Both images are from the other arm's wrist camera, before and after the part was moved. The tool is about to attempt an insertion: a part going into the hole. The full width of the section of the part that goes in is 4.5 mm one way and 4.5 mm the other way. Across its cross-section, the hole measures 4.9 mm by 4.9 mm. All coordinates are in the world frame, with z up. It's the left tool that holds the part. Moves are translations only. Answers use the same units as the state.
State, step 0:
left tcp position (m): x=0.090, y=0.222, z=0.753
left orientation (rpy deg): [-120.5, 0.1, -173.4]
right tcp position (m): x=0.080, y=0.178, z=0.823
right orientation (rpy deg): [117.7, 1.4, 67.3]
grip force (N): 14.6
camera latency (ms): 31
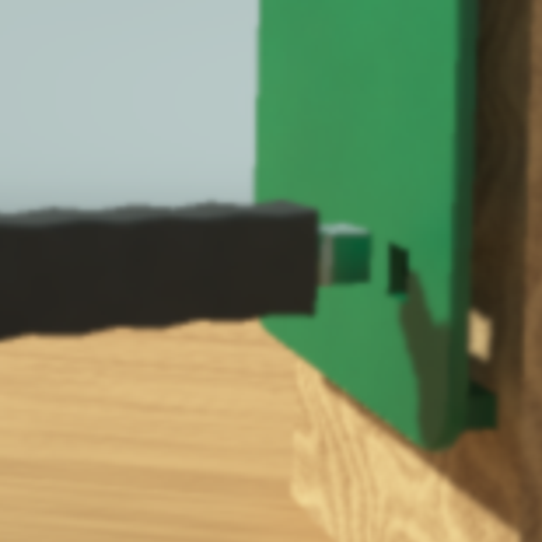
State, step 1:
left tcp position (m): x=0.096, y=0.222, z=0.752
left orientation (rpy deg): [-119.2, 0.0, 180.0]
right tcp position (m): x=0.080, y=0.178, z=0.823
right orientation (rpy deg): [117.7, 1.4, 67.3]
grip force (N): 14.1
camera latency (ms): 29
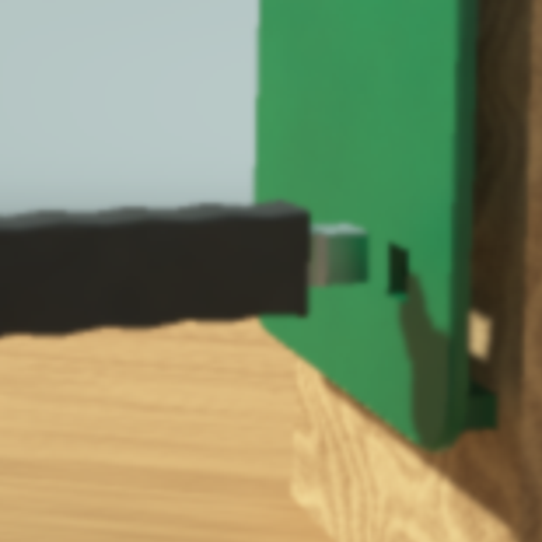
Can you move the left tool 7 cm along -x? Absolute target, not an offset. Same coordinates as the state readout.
x=0.026, y=0.222, z=0.752
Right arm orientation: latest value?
[117.7, 1.4, 67.3]
